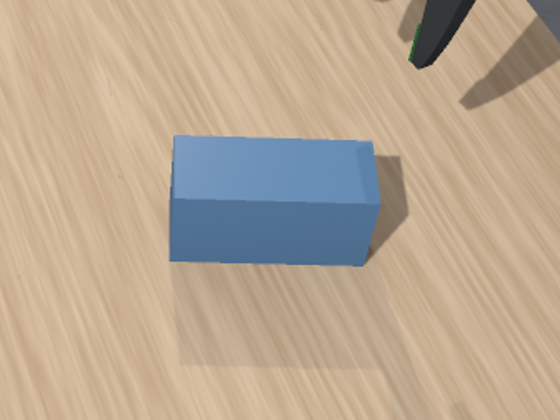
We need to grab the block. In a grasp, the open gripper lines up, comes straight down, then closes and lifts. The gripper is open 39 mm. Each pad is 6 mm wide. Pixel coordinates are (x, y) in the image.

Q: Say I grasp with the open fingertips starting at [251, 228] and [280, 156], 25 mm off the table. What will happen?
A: It's held firmly, and lifts cleanly.
